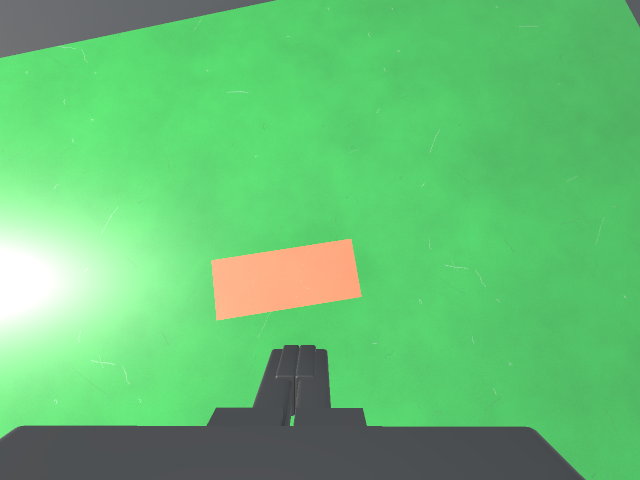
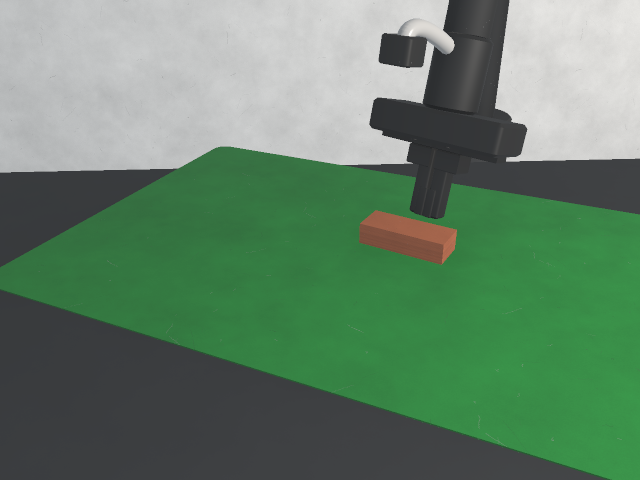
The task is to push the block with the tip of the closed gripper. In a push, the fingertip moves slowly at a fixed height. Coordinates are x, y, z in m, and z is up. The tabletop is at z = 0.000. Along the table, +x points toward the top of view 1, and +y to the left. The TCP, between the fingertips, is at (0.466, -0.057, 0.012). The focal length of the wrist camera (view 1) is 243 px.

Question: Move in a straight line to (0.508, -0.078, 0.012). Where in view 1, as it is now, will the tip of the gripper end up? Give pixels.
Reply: (337, 283)

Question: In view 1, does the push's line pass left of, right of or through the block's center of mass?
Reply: Right of it

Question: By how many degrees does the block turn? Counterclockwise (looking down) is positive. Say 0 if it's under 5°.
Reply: 24
